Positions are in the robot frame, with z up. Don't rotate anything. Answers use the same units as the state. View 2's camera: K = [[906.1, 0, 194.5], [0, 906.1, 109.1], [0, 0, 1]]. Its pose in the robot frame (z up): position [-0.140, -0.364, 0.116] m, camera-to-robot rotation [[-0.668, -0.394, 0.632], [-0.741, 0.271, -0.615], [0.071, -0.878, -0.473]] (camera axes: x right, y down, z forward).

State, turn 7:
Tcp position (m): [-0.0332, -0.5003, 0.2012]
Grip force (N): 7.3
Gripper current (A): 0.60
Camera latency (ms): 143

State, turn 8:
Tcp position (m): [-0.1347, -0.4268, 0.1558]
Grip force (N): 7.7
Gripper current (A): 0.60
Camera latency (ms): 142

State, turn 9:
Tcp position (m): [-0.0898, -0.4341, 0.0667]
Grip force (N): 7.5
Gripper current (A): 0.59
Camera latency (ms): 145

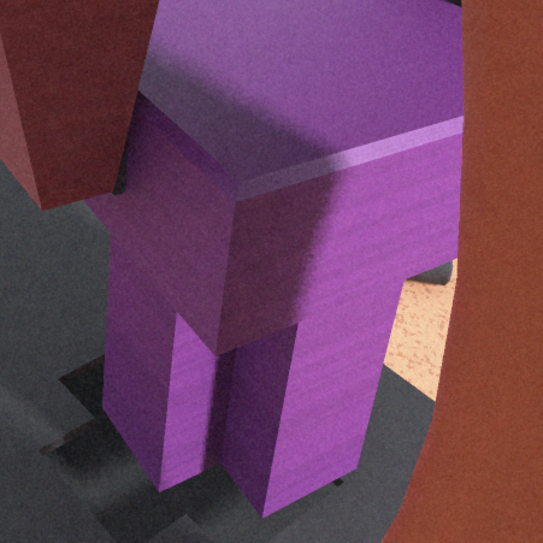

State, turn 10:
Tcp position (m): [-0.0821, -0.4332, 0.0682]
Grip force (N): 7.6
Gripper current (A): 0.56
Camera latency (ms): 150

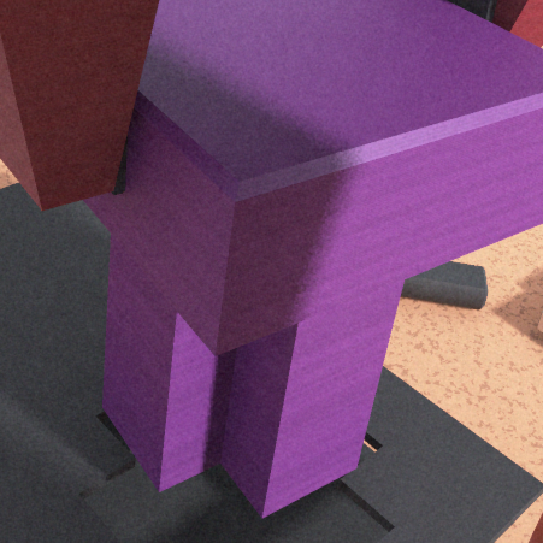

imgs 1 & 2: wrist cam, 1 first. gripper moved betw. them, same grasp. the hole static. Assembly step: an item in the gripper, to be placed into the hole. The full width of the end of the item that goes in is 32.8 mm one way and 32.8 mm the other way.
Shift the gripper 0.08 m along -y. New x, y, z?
[-0.0821, -0.5132, 0.0682]
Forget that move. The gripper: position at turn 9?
[-0.0898, -0.4341, 0.0667]
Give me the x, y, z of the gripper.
[-0.0821, -0.4332, 0.0682]
